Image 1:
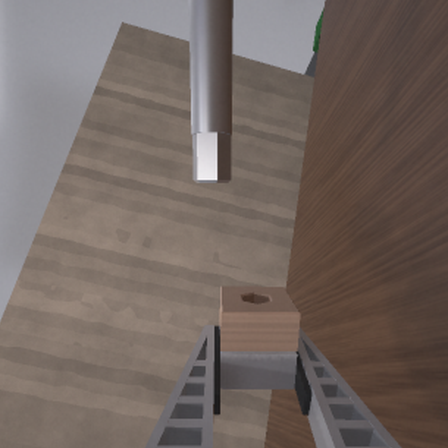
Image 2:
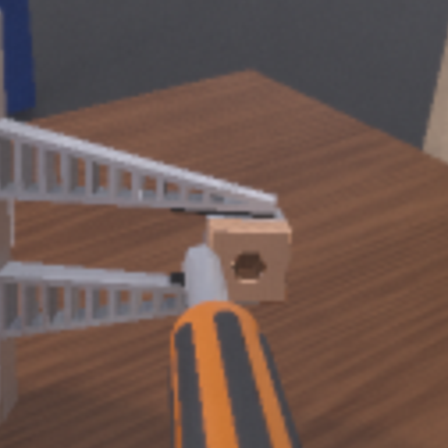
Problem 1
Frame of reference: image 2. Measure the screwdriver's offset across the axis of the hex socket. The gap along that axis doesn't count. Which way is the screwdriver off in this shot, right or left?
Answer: It's off to the left.
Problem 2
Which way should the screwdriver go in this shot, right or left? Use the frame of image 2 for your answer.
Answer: It should go right.
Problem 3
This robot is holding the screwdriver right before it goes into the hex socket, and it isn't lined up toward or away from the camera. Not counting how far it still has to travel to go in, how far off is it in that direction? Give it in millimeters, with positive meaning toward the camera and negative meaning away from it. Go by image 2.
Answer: +17.0 mm
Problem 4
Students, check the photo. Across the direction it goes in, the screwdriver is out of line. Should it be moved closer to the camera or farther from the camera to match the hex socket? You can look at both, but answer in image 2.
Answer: Farther
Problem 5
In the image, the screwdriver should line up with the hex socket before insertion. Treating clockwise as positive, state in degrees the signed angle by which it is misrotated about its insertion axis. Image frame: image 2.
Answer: -16°
